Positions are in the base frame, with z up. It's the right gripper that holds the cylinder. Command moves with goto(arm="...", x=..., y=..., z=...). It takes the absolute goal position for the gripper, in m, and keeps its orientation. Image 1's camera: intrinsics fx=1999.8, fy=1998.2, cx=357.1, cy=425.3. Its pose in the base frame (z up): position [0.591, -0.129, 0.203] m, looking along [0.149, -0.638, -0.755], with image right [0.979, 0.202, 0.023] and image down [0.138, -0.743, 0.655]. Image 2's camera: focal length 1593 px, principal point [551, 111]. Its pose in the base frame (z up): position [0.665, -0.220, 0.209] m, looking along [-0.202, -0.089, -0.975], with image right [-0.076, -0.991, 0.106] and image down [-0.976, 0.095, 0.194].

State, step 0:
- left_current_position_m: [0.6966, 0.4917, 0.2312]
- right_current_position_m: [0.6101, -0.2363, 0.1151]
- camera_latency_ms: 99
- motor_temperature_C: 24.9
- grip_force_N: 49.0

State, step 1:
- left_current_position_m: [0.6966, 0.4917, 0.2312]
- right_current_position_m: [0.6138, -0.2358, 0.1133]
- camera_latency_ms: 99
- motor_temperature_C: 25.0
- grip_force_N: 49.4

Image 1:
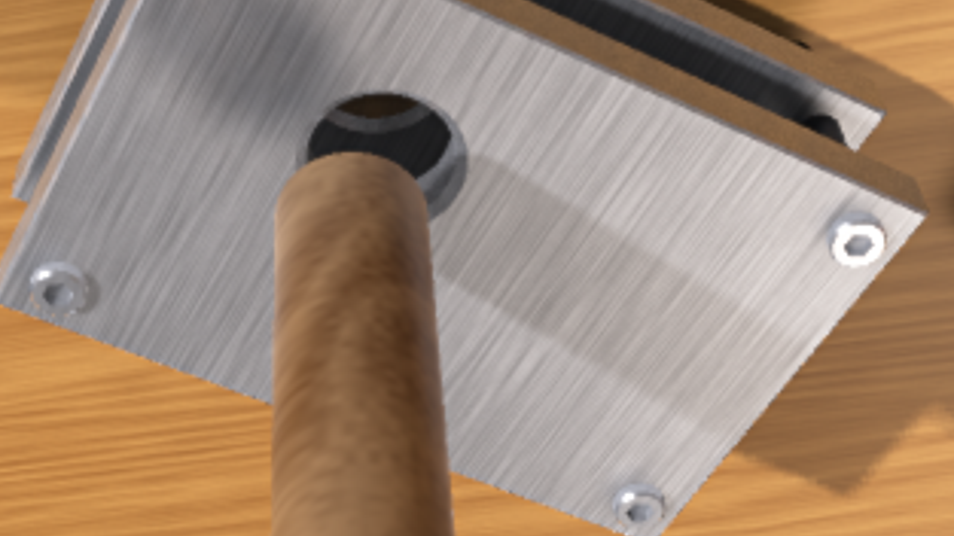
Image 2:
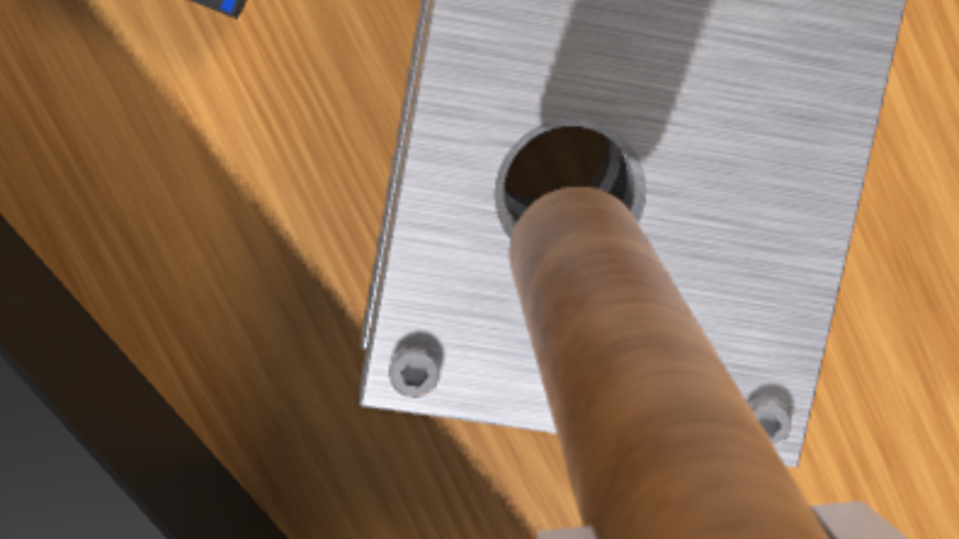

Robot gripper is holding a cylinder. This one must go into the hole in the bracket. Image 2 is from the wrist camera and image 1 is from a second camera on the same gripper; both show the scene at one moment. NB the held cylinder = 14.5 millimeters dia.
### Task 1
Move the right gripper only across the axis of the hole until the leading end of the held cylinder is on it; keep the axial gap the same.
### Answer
goto(arm="right", x=0.6173, y=-0.2368, z=0.1133)
